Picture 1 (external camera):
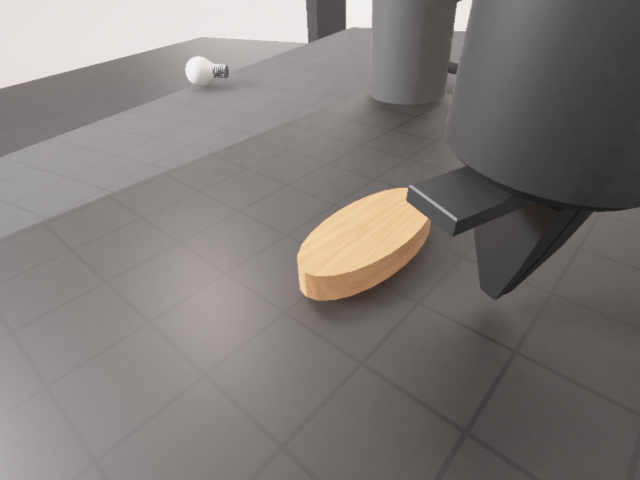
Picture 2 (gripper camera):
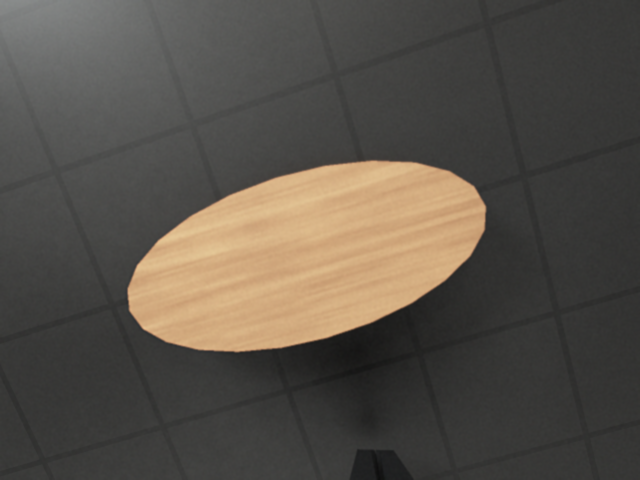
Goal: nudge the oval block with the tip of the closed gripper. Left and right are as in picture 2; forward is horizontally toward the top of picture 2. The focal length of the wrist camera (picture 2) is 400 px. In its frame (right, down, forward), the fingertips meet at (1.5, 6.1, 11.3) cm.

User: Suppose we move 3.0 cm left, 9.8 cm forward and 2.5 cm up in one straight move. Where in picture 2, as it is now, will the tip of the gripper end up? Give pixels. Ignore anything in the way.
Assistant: (239, 65)

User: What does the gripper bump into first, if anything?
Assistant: Nothing
